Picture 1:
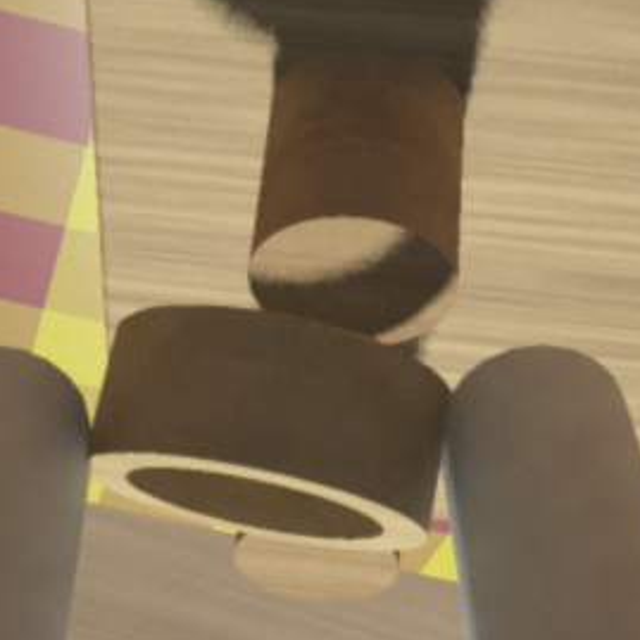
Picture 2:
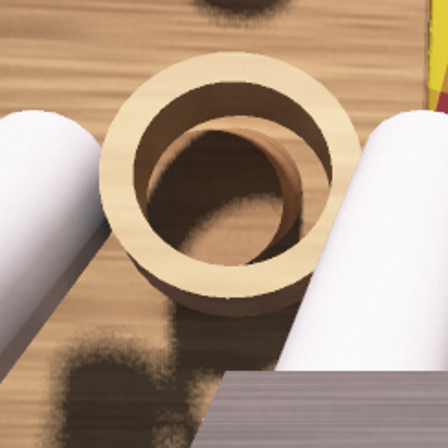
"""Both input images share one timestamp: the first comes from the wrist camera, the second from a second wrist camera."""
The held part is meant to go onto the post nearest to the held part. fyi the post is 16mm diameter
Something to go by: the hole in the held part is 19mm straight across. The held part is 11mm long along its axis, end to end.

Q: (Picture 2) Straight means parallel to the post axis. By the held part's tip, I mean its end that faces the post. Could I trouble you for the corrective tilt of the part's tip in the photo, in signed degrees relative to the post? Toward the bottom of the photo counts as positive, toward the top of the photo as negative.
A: -19°

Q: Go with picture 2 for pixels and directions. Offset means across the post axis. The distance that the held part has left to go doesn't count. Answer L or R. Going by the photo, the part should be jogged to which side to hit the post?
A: L

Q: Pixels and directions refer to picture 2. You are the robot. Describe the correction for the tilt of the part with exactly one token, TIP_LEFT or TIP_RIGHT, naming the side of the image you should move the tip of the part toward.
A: TIP_RIGHT

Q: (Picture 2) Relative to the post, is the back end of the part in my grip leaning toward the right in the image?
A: Yes

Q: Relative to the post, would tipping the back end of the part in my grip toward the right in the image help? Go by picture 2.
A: No
